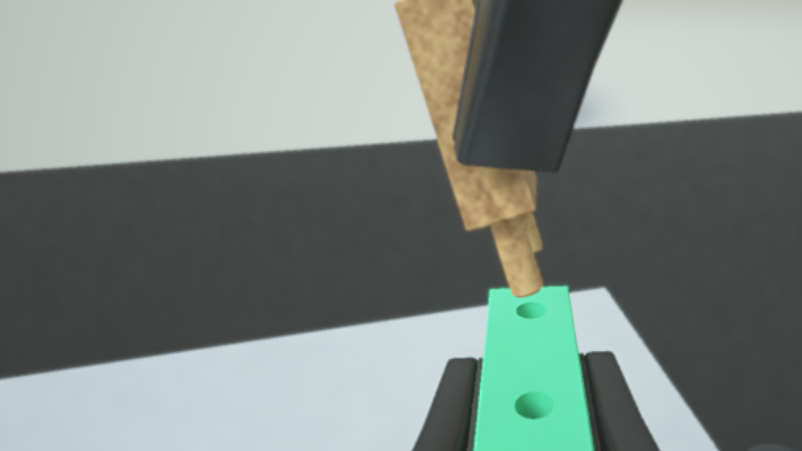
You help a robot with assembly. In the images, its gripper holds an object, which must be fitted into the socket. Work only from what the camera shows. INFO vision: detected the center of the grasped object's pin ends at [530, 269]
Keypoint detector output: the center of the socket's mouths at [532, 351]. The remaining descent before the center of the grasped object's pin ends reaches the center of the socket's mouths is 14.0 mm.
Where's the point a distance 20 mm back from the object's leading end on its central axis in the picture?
[499, 170]
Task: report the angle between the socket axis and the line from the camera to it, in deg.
54
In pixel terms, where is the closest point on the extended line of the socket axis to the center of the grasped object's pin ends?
[530, 286]
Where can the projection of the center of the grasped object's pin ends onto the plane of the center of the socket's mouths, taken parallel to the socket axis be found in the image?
[531, 331]
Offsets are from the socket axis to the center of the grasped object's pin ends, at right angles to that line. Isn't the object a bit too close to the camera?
No
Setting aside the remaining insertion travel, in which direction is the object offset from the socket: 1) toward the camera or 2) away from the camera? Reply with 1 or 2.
2
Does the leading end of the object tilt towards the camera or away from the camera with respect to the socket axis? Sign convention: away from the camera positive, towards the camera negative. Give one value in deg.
-13
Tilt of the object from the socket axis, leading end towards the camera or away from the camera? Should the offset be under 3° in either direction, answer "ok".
Towards
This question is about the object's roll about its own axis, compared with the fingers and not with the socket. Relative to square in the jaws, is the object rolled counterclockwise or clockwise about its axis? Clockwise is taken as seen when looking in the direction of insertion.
Clockwise
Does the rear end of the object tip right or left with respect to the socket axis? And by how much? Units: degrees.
15° left
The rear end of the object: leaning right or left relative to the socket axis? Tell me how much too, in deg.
15° left
